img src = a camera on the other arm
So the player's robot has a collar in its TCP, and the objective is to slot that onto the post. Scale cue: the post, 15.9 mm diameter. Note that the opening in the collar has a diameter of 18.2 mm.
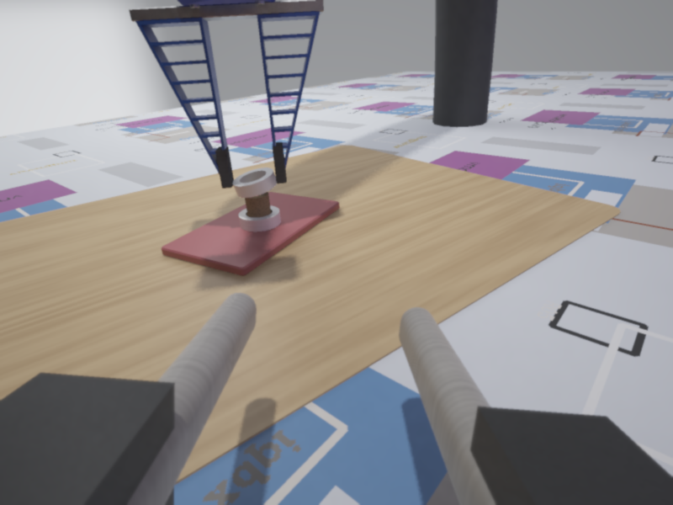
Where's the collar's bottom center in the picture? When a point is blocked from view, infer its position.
(257, 188)
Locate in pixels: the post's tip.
(256, 194)
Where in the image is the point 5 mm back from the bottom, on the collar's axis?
(254, 181)
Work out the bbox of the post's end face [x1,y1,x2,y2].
[244, 190, 268, 198]
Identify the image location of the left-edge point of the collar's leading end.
(237, 194)
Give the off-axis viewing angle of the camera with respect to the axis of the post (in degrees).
71.9°
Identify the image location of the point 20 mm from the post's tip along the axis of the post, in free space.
(252, 164)
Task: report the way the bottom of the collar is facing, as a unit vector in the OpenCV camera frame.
[0.24, 0.82, 0.52]
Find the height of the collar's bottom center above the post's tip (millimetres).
4 mm
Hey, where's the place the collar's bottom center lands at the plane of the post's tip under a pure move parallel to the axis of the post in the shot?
(258, 194)
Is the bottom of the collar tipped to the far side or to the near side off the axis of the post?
far side
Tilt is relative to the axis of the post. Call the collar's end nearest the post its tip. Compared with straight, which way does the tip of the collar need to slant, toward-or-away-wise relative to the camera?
Toward the camera
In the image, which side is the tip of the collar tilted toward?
Right
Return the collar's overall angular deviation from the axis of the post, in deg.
12.0°
